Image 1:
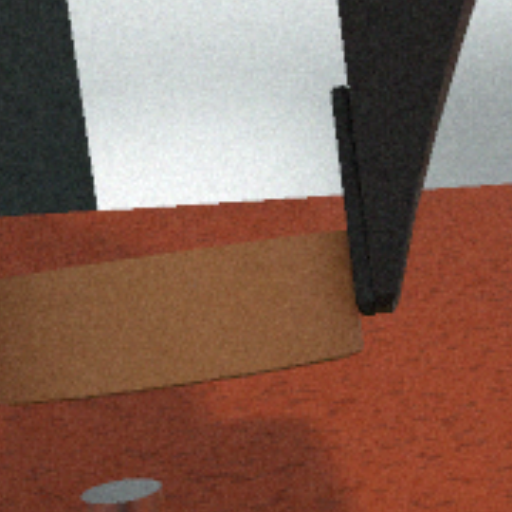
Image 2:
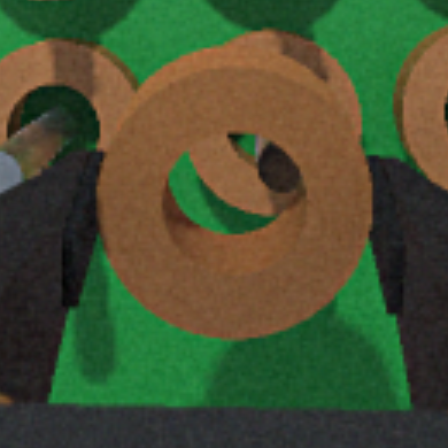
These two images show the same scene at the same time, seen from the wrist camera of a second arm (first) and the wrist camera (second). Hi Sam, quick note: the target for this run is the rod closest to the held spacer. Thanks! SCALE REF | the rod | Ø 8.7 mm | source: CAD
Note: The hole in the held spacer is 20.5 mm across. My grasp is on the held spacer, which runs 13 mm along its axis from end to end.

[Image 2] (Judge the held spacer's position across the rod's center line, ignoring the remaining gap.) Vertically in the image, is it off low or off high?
High
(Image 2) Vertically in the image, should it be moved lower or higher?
Lower
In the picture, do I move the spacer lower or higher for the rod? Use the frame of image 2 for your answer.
Move it lower in the picture.
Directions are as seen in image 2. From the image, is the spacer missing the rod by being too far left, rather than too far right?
Yes
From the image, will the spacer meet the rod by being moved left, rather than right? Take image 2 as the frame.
No
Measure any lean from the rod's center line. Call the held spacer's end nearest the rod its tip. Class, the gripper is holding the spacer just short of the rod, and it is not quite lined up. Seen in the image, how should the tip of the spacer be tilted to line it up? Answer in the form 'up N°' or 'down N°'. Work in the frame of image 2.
down 10°
